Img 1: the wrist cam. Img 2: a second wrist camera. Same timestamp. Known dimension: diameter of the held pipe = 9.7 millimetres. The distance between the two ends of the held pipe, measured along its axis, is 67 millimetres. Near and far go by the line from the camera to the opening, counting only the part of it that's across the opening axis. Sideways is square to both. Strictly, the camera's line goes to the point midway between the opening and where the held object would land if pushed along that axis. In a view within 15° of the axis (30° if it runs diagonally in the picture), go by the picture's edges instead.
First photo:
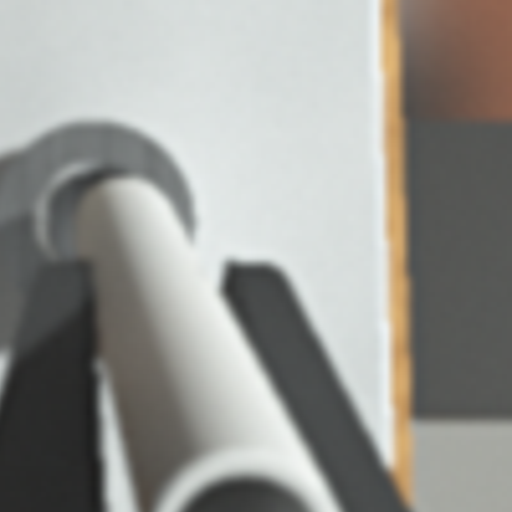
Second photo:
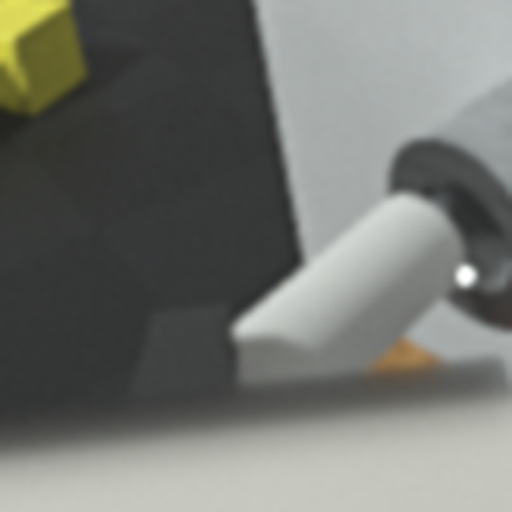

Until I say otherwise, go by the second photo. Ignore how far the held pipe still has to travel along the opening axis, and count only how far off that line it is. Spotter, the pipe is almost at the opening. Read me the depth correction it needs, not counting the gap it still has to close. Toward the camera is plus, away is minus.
-2.3 mm
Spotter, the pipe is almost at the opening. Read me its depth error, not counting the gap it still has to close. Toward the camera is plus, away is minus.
+2.3 mm
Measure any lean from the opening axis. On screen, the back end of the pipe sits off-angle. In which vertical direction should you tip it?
Up
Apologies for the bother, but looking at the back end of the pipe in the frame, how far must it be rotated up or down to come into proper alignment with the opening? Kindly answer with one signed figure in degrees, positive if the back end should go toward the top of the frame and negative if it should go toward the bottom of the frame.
+5°
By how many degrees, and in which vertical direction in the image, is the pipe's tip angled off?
5° up
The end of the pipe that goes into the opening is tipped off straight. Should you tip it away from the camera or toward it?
toward
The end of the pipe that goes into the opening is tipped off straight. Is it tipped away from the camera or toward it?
away
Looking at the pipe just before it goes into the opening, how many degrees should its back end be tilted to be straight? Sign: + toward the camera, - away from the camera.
-11°
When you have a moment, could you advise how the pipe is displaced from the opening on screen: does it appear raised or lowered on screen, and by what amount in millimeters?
Raised, 1.7 mm
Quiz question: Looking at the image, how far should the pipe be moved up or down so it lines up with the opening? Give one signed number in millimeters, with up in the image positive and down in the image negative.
-1.7 mm
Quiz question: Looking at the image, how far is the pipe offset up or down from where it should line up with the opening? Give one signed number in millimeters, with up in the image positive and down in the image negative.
+1.7 mm
